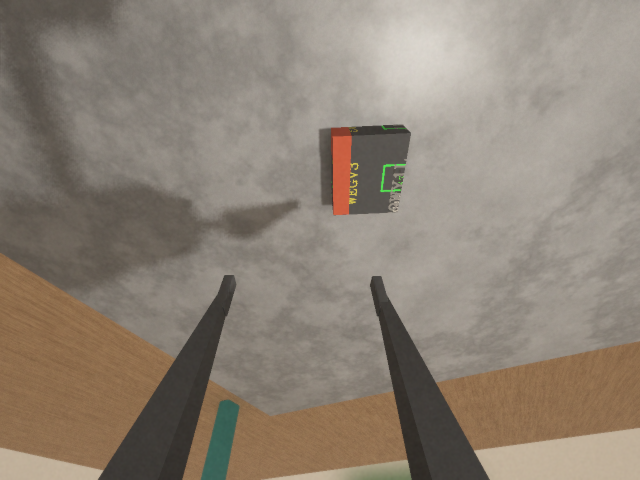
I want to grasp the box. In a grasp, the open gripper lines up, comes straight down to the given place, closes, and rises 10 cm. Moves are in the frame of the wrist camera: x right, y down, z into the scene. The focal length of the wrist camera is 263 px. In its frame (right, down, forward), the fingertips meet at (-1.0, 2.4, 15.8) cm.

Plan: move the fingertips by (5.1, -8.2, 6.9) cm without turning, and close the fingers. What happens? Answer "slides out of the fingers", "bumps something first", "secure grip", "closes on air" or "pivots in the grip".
secure grip

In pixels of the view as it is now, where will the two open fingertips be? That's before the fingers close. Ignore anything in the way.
(321, 172) and (414, 174)

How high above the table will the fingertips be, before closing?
1.4 cm
